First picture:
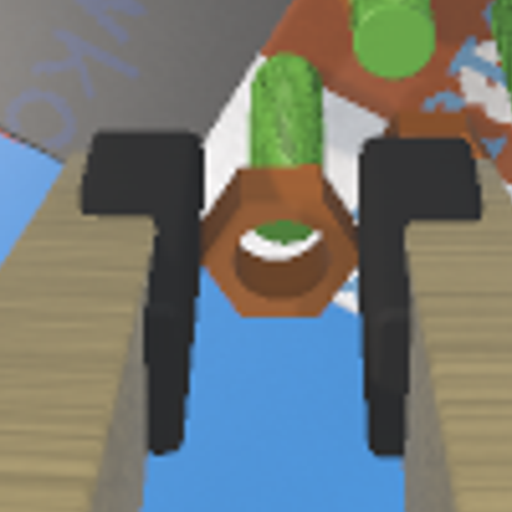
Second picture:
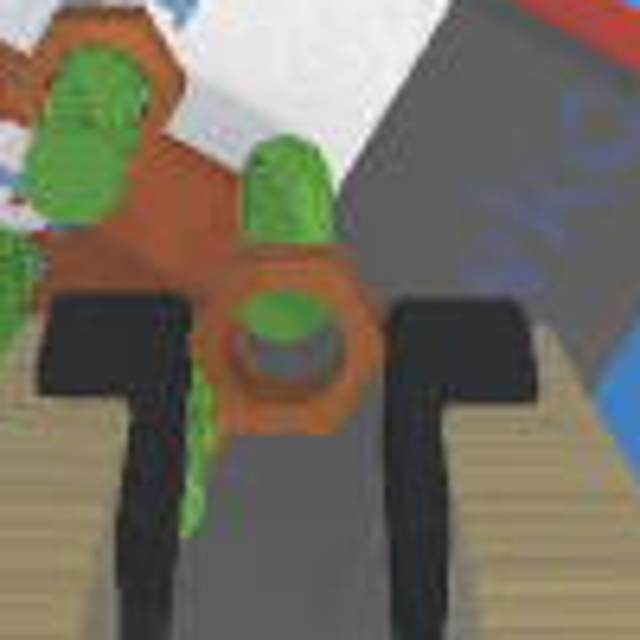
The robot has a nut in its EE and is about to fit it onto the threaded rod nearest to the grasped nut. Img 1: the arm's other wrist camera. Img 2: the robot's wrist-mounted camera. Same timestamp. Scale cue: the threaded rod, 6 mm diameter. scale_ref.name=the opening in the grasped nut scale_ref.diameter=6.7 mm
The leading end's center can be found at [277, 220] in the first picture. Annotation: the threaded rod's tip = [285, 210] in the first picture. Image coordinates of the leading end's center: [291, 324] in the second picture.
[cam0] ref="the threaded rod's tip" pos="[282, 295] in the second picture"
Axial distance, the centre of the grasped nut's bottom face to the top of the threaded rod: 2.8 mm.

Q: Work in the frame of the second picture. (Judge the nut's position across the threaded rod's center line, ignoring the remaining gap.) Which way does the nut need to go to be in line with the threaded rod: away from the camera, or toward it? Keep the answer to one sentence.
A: It needs to go toward the camera.
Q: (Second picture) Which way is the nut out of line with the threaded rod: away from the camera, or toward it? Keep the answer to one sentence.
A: It is out of line away from the camera.
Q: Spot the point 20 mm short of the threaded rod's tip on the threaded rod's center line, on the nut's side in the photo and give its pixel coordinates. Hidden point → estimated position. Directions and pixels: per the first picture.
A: [282, 354]
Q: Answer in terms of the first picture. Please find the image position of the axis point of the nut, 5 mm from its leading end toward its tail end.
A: [281, 260]
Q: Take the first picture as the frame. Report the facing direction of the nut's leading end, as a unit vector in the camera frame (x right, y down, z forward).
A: [-0.04, -0.33, 0.94]
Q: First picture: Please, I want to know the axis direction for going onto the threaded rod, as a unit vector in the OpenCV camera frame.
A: [0.02, -0.24, 0.97]
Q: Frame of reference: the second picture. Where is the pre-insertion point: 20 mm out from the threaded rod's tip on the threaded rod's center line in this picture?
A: [278, 434]
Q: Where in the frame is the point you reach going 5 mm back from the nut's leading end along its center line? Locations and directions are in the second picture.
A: [284, 348]
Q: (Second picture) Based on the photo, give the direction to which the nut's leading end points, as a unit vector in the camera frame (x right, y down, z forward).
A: [0.08, -0.06, 1.00]
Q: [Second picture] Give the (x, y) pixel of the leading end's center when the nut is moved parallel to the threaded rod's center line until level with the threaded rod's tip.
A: [291, 306]
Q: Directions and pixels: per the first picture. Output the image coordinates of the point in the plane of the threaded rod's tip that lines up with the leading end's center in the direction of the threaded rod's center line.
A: [278, 202]
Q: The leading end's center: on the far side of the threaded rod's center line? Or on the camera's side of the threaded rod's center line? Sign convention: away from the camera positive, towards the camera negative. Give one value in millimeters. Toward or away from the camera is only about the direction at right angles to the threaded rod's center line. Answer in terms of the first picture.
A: -0.7
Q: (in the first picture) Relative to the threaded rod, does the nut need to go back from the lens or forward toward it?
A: Back from the lens, 0.7 mm.
